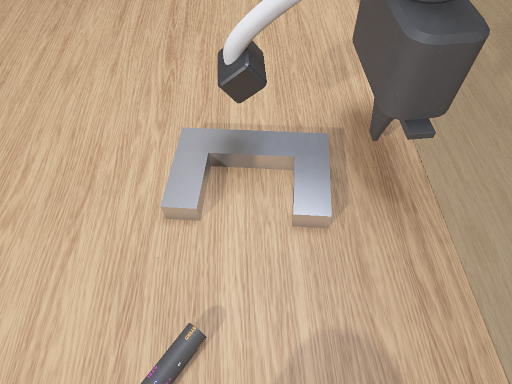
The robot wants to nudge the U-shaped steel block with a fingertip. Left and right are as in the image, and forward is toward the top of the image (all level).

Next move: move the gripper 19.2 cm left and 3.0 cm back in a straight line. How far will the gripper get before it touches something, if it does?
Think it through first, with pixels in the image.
Path of the gripper's tip: [373, 136] to [161, 165]
Height above the table: 1.6 cm to 1.6 cm
After 4.0 cm, a finger hits the U-shaped steel block at [327, 134].
Answer: About 4.0 cm
